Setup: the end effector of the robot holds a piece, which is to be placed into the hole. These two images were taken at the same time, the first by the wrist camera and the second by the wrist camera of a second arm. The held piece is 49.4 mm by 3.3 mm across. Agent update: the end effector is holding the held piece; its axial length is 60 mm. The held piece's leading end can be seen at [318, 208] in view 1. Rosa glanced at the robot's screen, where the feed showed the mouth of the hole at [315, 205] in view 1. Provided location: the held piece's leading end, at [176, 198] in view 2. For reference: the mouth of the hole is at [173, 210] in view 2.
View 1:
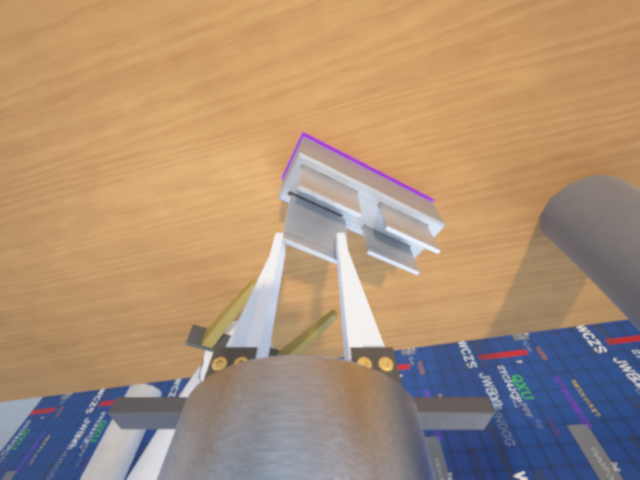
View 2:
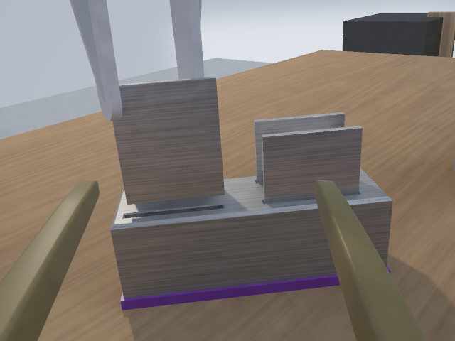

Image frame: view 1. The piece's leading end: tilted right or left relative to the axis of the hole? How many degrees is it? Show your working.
Leading end at [318, 208]
50 mm back along its center line: [316, 244]
If it were straight, that would be at [316, 244]
The difference has a component of 0.0 px left
At about 1.45 px/mm, that's 0.0 / 1.45 = 0.0 mm
Its tail end leans asin(0.0 / 50) = 0° that way
Final answer: 0 degrees
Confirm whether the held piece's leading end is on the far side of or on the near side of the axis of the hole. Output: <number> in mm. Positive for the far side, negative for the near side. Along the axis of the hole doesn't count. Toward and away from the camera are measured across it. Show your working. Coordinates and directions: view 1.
View 1: leading end at [318, 208], hole at [315, 205]
View 2: leading end at [176, 198], hole at [173, 210]
Let g be the gap along the axis, d the offset away from view 1's camera, and s the offset to the right in view 1
s ≈ 2.4 mm
In view 1 it looks 2.4 mm out along the axis: 0.49 g + 0.87 d - 0.01 s = 2.4
In view 2 it looks 6.0 mm out along the axis: 0.88 g - 0.44 d + 0.15 s = 6.0
Solving: g = 6.1 mm, d = -0.6 mm
Final answer: -0.6
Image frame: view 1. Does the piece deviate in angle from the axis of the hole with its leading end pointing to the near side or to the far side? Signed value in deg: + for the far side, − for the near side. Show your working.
If it were straight, the piece would be seen about 30° from end-on
It's seen about 30° from end-on
Its tail end leans 30 - 30 = 0°
Final answer: 0
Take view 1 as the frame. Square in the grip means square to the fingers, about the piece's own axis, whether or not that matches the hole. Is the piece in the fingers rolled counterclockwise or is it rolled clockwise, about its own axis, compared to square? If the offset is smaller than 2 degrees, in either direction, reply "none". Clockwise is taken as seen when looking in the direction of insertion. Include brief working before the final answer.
Across its leading end, its midline runs from [291, 196] to [344, 220]
Square in the fingers, that would run from [288, 208] to [348, 209]
So it's rolled about 27° clockwise
Final answer: clockwise
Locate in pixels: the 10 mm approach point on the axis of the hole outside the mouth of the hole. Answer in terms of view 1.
[315, 211]
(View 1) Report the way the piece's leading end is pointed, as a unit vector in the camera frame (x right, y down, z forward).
[0.02, -0.59, 0.81]
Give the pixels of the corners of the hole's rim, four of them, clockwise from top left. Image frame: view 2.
[124, 213], [222, 203], [223, 207], [123, 218]
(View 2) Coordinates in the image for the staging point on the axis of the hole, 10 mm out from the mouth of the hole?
[171, 193]
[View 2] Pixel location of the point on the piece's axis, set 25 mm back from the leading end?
[170, 152]
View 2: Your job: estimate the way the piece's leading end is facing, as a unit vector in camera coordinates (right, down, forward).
[0.06, 0.92, 0.40]
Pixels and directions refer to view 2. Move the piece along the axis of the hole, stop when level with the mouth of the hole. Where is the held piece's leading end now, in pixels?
[177, 209]
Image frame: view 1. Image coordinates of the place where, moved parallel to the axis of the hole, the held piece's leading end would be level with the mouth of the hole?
[318, 205]
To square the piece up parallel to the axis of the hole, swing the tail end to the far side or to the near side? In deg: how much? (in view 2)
0 degrees
